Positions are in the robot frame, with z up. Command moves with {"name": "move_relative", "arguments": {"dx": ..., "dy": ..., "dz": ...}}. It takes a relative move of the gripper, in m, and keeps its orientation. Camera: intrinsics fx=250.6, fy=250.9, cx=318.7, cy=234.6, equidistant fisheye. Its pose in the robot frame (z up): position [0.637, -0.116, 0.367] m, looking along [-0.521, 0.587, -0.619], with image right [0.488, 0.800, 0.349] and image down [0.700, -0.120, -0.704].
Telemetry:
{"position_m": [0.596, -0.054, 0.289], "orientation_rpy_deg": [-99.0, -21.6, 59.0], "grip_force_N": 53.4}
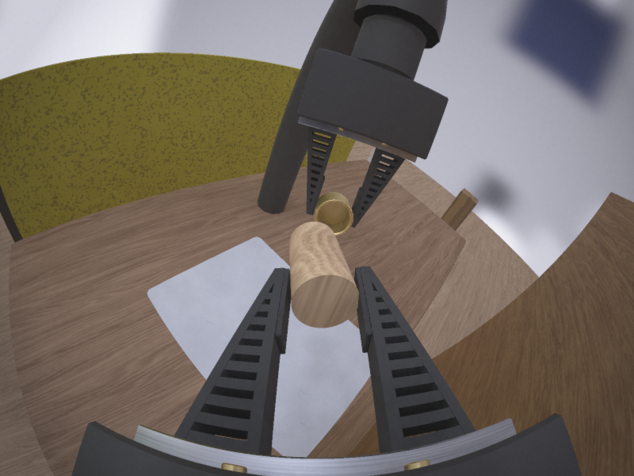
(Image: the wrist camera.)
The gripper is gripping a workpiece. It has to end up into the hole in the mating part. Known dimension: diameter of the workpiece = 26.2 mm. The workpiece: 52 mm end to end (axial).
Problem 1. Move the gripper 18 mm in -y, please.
{"name": "move_relative", "arguments": {"dx": 0.000, "dy": -0.018, "dz": 0.000}}
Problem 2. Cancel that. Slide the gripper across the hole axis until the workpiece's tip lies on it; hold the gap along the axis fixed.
{"name": "move_relative", "arguments": {"dx": 0.012, "dy": 0.013, "dz": -0.004}}
